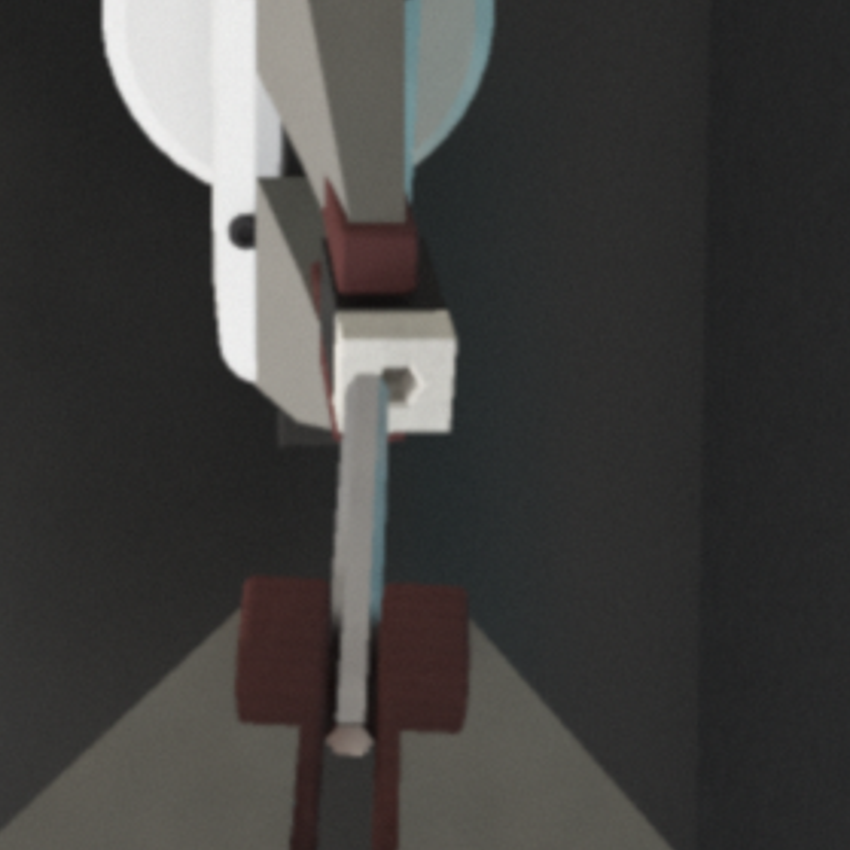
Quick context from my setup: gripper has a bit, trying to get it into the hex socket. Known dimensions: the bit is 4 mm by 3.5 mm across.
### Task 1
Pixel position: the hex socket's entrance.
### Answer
x=397, y=386

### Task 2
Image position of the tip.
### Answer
x=367, y=387

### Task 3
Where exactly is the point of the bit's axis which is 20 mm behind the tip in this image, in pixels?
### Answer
x=360, y=525

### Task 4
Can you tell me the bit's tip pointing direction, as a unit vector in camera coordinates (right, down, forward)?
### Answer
[0.00, -0.67, 0.74]

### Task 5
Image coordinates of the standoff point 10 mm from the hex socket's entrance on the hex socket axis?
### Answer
x=409, y=438

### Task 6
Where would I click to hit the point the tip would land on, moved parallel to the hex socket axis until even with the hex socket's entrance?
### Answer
x=356, y=336

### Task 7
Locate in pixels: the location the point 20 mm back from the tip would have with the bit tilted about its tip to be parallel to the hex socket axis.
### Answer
x=392, y=504

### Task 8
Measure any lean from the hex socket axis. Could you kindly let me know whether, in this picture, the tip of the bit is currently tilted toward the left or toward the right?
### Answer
The tip is tilted toward the right.

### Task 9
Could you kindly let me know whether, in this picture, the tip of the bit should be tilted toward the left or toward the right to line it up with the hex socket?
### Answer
The tip should be tilted toward the left.

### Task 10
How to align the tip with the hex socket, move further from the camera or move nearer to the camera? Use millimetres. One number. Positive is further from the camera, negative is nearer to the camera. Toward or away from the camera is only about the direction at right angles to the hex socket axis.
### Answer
+6.4

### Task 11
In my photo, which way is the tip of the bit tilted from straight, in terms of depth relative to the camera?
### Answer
Toward the camera

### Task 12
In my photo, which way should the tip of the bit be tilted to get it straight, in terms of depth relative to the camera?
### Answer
Away from the camera

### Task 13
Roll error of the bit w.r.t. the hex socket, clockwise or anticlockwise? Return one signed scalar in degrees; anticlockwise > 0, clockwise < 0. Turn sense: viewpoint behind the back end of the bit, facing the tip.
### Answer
0

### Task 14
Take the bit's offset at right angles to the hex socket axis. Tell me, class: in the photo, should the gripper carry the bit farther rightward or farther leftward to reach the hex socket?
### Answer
It should carry it farther rightward.
